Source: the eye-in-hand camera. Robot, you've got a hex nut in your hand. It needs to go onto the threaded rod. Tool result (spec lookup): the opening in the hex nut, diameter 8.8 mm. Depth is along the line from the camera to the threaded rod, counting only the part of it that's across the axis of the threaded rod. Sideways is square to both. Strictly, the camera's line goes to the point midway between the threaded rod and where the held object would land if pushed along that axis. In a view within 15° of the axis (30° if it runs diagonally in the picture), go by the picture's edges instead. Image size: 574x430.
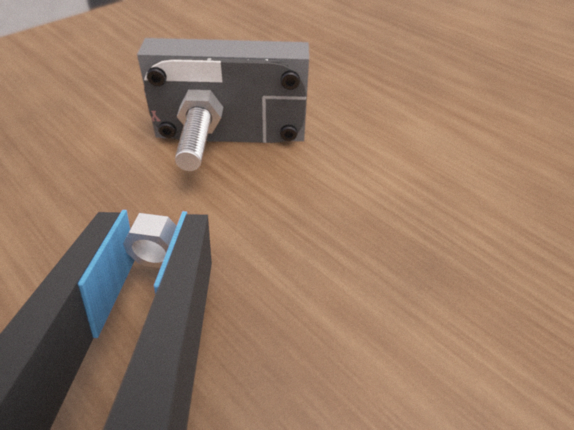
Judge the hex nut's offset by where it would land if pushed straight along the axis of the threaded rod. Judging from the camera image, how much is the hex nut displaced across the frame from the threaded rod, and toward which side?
2.7 mm toward the left

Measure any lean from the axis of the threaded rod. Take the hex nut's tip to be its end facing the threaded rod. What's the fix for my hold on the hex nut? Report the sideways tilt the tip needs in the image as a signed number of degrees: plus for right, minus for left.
-7.5°

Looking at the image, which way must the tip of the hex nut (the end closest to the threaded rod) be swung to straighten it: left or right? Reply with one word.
left

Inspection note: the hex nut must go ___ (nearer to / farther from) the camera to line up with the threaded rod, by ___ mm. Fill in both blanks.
Nearer to, 1.1 mm
